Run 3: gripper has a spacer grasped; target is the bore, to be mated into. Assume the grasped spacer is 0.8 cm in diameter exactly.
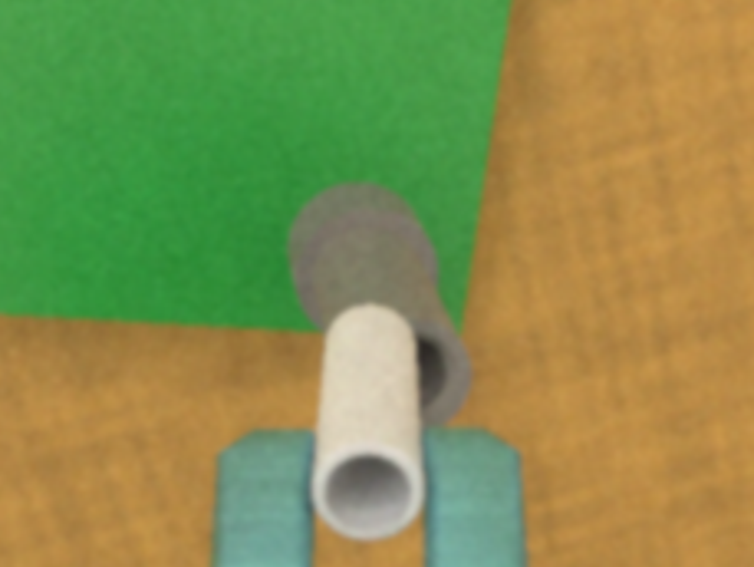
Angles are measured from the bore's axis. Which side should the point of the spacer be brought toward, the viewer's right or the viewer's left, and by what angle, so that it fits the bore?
The viewer's left, 8°
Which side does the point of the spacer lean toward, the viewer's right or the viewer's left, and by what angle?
The viewer's right, 8°
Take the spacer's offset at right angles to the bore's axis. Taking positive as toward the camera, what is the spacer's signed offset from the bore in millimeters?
+7 mm
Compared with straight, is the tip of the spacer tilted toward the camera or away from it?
The tip is tilted 3° away from the camera.
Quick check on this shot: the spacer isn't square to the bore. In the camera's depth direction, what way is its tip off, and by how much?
Away from the camera, 3°
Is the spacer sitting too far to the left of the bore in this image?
Yes
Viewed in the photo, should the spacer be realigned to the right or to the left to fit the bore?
Right
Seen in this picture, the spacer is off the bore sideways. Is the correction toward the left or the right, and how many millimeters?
Toward the right, 2 mm
